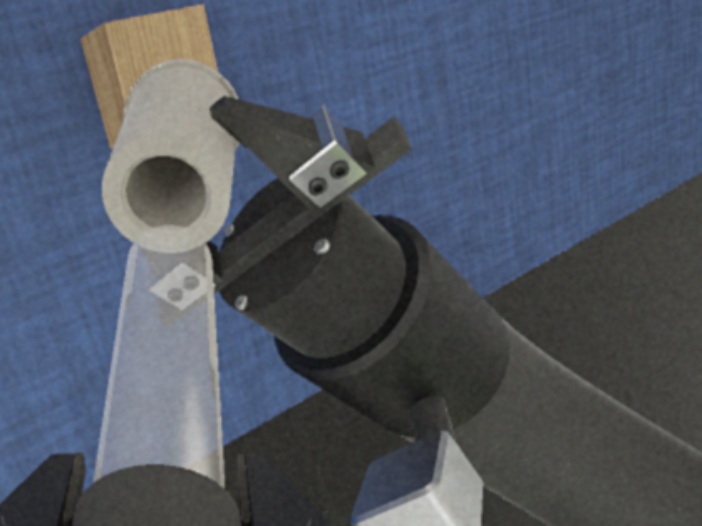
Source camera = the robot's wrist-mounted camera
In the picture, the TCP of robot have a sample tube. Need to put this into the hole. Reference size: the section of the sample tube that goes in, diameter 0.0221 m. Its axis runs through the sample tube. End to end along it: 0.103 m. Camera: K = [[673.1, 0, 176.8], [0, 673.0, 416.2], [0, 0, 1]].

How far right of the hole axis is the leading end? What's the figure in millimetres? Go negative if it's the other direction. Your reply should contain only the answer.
4.9
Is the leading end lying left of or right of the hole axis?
right
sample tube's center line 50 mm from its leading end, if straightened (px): (143, 397)
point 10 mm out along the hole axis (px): (161, 215)
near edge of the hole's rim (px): (173, 159)
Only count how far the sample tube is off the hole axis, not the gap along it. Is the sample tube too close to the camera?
No.
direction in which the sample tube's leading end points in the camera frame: [0.01, -0.63, 0.77]
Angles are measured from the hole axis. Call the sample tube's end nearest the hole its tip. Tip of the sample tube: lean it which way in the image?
Right
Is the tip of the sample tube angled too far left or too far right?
Too far left
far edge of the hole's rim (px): (158, 232)
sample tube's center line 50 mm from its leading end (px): (164, 375)
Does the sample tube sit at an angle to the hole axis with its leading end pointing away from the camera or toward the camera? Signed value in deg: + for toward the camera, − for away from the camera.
-8
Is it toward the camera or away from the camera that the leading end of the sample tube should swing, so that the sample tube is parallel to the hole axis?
toward
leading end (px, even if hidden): (169, 263)
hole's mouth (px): (165, 197)
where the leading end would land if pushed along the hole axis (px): (179, 215)
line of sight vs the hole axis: 30 degrees
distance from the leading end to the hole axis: 6.7 mm
